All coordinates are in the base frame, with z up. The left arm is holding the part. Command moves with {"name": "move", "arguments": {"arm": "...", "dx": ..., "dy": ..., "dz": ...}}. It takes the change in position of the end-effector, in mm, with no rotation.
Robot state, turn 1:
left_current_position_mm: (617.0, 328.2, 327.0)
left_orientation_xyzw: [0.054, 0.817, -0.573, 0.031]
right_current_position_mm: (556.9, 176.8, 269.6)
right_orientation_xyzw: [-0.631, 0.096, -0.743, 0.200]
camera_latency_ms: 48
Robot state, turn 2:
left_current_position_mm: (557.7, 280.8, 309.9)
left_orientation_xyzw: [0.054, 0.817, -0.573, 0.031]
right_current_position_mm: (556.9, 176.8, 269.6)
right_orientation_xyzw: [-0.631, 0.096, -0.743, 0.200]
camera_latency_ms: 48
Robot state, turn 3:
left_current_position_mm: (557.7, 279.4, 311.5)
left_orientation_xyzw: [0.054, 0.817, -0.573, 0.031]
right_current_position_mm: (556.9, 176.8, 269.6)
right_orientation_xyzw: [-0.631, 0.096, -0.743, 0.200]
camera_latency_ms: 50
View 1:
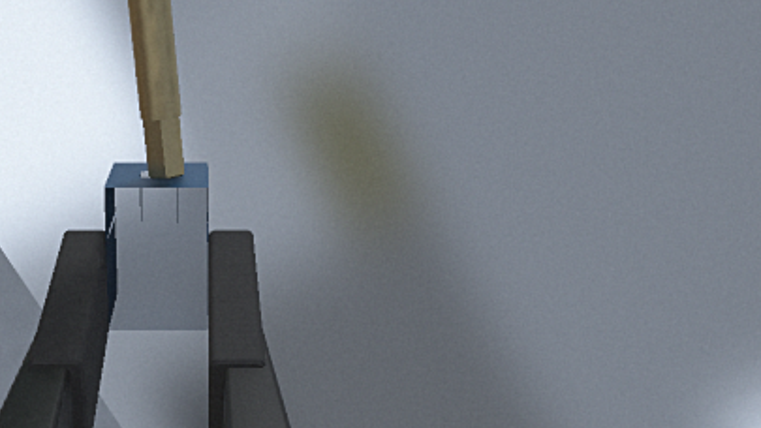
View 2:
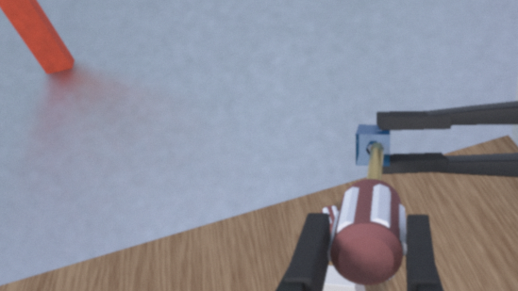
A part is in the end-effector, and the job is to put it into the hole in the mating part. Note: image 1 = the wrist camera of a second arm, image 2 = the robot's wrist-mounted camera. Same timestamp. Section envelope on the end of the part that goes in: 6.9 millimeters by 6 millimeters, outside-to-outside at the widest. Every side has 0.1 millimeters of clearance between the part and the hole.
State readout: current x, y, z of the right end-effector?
(556.9, 176.8, 269.6)
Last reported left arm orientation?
[0.054, 0.817, -0.573, 0.031]
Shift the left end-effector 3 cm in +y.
{"name": "move", "arguments": {"arm": "left", "dx": 0.0, "dy": 30.0, "dz": 0.0}}
